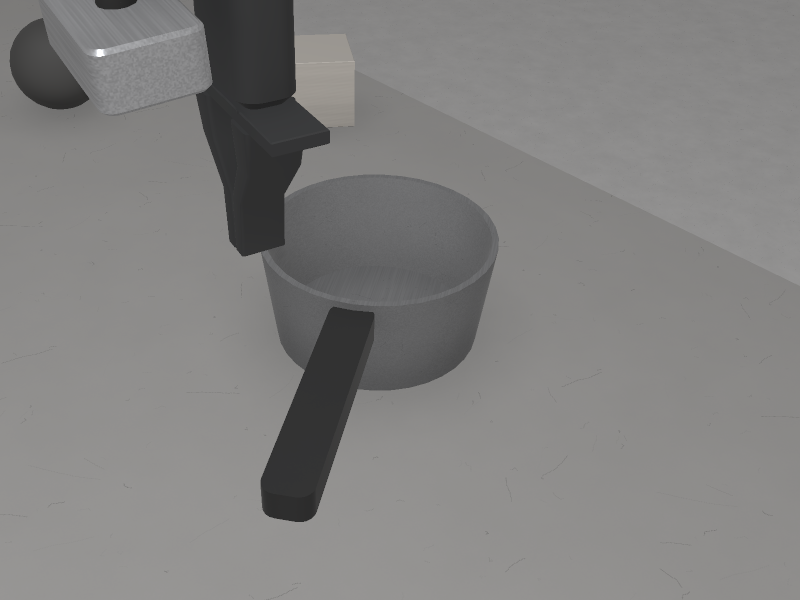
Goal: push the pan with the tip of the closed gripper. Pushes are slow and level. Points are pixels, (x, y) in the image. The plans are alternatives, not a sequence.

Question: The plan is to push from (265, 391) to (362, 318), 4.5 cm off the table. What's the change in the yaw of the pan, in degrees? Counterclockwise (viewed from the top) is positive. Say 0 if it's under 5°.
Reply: 17

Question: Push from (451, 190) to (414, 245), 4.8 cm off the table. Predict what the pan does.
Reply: It slides, and turns clockwise by about 10° (seen from above).

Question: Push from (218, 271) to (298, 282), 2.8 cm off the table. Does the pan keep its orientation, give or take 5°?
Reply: Yes
